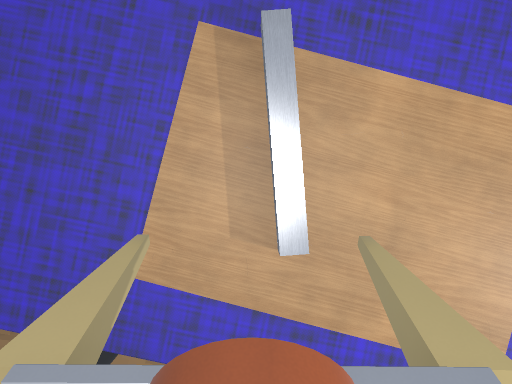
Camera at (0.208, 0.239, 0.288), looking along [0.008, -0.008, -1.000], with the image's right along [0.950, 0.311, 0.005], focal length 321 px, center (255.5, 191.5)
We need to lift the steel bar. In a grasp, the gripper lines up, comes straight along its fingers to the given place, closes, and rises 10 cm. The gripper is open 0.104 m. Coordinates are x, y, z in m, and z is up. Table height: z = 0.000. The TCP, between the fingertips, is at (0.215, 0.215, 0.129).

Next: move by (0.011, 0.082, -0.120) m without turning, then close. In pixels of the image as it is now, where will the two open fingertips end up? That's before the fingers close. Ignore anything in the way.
(235, 131) and (355, 132)

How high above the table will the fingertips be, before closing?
0.008 m

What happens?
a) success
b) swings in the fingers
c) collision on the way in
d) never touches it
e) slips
a

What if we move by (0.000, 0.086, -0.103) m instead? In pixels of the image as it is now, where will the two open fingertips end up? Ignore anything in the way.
(223, 119) and (350, 120)

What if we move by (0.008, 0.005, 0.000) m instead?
(169, 233) and (377, 235)

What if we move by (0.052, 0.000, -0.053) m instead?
(249, 250) and (406, 251)

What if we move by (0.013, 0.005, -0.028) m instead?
(189, 229) and (367, 230)
